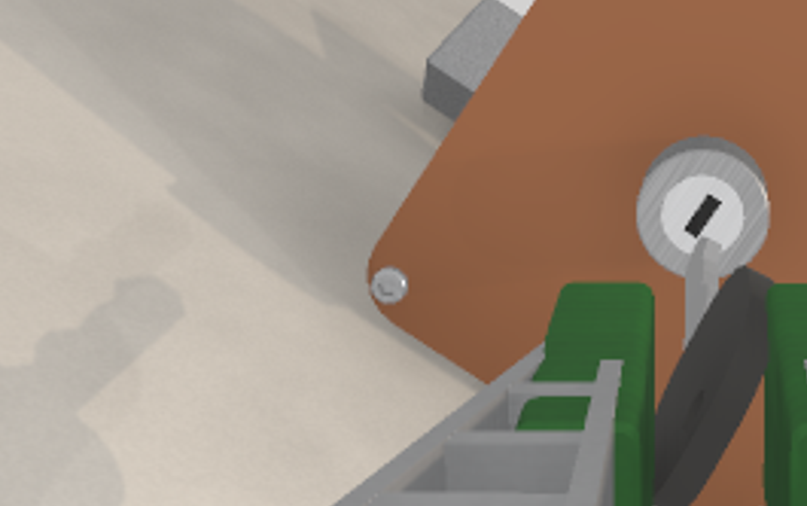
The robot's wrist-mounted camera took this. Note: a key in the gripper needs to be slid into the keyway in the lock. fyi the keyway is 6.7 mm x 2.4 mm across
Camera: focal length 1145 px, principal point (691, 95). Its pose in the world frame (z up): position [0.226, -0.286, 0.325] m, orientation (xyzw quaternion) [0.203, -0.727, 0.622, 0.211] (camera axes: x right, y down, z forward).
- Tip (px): (704, 245)
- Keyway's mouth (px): (702, 215)
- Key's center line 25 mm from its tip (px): (706, 317)
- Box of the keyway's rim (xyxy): [683, 193, 721, 238]
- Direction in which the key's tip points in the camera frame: [0.00, -0.19, 0.98]
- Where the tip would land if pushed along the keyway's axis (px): (707, 205)
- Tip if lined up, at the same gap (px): (698, 257)
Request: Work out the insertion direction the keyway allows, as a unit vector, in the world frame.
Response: [0.00, -1.00, 0.00]
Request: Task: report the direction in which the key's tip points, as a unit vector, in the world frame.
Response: [0.05, -1.00, 0.02]
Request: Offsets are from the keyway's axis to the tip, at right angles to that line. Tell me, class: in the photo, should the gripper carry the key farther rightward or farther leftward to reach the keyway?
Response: It should carry it farther leftward.
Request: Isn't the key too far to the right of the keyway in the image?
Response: Yes
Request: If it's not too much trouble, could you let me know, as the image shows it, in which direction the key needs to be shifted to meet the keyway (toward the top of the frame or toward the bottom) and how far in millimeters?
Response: Toward the bottom of the frame, 1.6 mm
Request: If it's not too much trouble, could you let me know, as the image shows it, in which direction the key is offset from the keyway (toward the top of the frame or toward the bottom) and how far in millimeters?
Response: Toward the top of the frame, 1.6 mm
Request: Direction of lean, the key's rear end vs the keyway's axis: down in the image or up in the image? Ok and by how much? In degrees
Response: 2.3 degrees down
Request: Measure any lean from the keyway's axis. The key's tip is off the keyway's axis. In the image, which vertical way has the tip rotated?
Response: Up
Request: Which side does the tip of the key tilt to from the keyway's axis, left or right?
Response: Left
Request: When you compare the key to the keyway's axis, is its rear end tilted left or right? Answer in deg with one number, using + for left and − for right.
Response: -1.8
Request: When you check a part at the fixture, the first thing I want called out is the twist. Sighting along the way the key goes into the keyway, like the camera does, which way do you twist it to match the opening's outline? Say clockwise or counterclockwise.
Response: clockwise
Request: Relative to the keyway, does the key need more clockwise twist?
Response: Yes.
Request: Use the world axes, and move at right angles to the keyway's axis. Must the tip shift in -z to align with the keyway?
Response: Yes
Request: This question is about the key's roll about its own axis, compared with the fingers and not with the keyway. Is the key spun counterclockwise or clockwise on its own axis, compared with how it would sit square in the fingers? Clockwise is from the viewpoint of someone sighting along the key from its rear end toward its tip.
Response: Clockwise
